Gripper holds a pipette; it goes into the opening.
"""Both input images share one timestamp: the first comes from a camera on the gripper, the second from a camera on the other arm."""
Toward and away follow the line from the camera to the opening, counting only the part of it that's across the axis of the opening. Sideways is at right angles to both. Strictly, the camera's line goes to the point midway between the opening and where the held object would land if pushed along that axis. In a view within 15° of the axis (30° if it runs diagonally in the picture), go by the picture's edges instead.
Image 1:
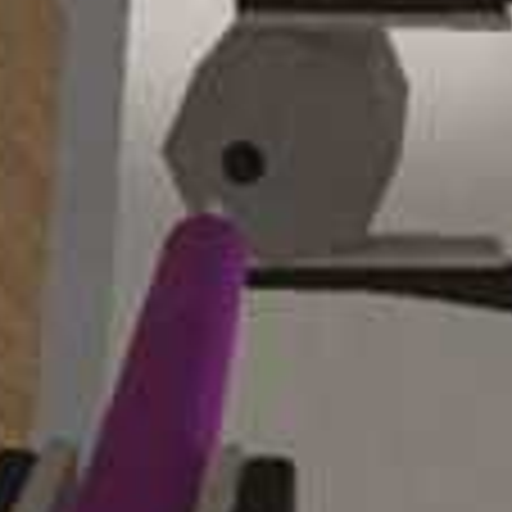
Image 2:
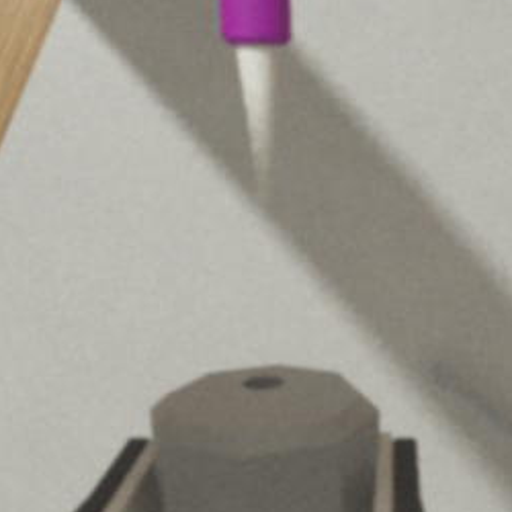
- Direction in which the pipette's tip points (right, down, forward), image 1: [-0.03, -0.26, 0.97]
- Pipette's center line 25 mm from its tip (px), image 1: (203, 261)
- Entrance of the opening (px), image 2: (263, 382)
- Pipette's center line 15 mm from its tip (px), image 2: (259, 95)
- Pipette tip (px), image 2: (264, 203)

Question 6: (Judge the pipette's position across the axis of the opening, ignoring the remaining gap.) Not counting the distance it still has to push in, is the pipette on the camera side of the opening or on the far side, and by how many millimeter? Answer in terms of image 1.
On the camera side, 1.4 mm.

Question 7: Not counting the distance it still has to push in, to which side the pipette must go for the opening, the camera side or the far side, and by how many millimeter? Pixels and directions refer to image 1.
To the far side, 1.4 mm.
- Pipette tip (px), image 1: (217, 203)

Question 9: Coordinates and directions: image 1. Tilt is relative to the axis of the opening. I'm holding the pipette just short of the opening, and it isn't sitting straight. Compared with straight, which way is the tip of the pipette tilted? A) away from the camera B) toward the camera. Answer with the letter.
A
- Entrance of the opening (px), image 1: (242, 163)
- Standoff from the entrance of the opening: 27.3 mm
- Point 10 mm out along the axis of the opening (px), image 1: (233, 180)
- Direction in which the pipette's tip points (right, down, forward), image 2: [-0.01, 0.94, 0.33]
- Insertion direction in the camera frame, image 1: [0.04, -0.27, 0.96]
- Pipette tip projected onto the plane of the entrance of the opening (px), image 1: (243, 153)
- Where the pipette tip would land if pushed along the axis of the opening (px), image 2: (272, 383)

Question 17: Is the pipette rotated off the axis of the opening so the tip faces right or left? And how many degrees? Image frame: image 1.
3.4° left

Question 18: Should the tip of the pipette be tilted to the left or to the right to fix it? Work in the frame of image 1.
The tip should be tilted to the right.
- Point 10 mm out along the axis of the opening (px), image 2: (260, 319)
